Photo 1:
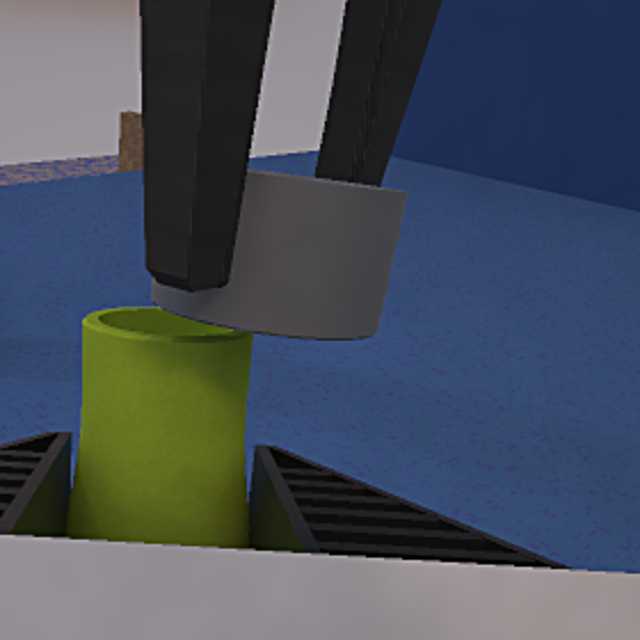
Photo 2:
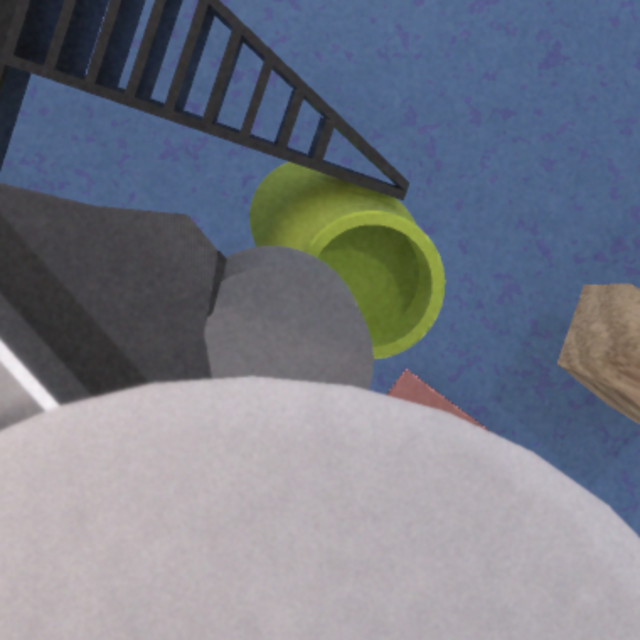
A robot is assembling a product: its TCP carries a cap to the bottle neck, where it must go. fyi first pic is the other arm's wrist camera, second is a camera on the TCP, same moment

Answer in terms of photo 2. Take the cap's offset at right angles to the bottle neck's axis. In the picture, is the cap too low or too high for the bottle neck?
It's too low in the picture.
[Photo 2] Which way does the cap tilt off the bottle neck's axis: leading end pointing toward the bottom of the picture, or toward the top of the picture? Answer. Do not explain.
Up
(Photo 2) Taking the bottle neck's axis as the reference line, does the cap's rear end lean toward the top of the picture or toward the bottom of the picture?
Down
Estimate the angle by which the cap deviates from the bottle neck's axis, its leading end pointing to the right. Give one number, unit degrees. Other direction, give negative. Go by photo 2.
1
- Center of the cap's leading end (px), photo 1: (263, 314)
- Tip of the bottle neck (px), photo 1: (168, 321)
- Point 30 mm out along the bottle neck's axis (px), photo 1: (181, 61)
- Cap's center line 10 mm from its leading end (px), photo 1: (278, 224)
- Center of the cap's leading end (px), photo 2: (270, 335)
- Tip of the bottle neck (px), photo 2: (371, 286)
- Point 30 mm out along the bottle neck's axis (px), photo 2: (404, 322)
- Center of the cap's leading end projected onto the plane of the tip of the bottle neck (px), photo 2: (269, 330)
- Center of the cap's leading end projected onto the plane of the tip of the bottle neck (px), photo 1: (260, 345)
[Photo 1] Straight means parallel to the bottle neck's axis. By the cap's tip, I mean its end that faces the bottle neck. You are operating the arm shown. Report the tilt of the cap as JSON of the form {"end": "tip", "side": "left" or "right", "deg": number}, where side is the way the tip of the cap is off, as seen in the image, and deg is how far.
{"end": "tip", "side": "left", "deg": 4}
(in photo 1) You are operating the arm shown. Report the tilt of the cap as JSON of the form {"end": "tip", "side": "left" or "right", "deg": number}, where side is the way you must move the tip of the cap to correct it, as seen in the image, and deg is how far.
{"end": "tip", "side": "right", "deg": 4}
